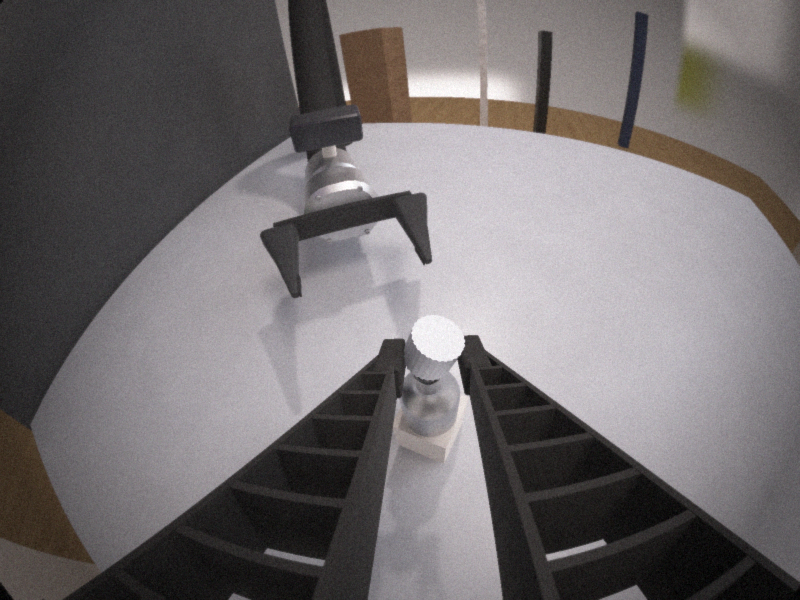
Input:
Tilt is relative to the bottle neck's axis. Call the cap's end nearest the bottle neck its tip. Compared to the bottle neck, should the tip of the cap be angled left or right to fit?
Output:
Right.

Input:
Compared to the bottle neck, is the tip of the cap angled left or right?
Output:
Left.

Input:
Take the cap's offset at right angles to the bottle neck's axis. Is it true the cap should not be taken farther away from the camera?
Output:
No

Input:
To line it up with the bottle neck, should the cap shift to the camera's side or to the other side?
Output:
the other side

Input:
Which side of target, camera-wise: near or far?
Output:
Near.
